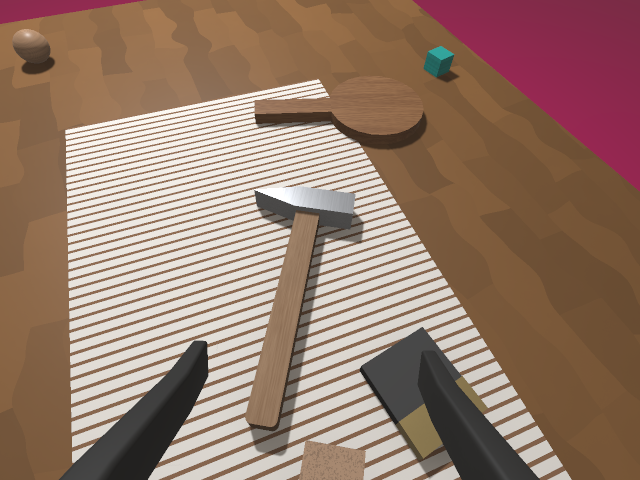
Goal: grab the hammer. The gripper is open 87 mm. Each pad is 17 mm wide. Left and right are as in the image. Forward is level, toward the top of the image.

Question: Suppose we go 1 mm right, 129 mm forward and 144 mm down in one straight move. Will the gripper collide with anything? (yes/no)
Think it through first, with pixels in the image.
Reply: Path of the gripper's tip: [313, 364] to [313, 268]
Height above the table: 142 mm to -2 mm
After 183 mm, a finger hits the table at [258, 277].
Answer: yes
